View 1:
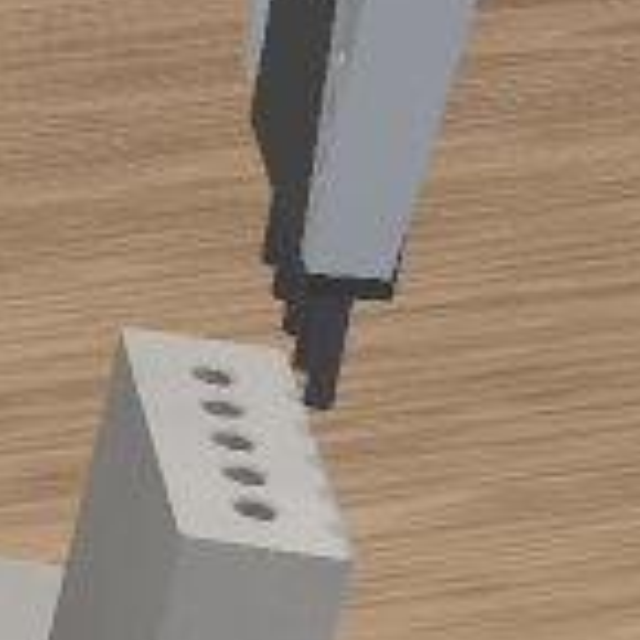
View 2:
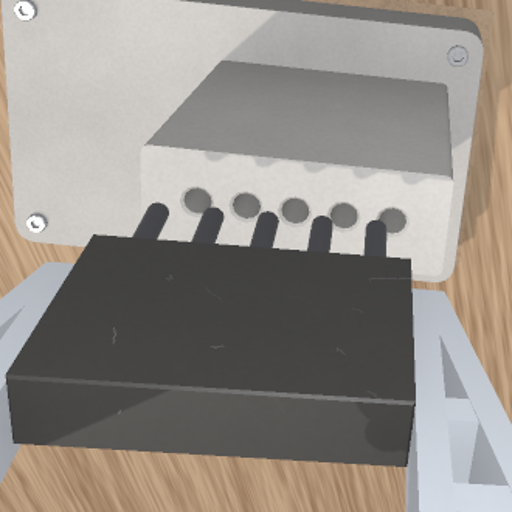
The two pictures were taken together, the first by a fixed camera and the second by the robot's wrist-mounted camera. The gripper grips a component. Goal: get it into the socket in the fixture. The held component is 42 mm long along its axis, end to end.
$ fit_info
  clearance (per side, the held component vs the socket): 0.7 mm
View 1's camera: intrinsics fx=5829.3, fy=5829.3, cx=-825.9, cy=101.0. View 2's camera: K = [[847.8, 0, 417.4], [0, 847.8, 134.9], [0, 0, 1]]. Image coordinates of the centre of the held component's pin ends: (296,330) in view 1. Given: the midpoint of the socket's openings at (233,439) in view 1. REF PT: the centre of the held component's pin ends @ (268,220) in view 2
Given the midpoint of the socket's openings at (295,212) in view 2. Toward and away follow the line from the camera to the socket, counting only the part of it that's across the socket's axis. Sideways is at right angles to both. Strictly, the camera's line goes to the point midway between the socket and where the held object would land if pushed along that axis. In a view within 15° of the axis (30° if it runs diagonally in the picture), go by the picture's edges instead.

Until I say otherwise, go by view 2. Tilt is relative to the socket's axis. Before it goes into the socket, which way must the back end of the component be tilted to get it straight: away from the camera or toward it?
The back end must be tilted 3° toward the camera.
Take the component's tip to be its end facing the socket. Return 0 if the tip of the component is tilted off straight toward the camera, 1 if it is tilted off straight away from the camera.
0
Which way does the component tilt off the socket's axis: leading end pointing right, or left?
left
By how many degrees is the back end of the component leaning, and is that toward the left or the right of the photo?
4°, toward the right.
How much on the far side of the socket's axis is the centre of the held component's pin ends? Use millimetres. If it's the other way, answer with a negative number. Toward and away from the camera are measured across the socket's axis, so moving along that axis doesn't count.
-3.4
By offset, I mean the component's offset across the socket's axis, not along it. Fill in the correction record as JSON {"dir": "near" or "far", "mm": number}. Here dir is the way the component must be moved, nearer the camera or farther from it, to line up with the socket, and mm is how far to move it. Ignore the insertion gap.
{"dir": "far", "mm": 3.4}
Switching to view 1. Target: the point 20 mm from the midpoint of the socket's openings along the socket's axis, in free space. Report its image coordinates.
(275,268)
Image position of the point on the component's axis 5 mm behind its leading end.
(303,288)
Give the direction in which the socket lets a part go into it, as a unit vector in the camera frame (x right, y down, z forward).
[-0.15, 0.91, 0.39]
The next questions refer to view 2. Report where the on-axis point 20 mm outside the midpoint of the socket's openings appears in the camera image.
(273,272)
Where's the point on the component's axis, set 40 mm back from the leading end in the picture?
(216,411)
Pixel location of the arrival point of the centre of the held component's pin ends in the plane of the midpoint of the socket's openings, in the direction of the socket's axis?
(282,187)
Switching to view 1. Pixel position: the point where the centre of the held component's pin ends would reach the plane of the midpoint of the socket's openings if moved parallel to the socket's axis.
(269,435)
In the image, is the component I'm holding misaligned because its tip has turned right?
Yes
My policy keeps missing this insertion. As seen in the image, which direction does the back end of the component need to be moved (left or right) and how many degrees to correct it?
Right, 3 degrees
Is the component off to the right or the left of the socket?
It's off to the right.
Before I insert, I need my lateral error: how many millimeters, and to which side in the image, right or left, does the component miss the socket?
3.5 mm, right
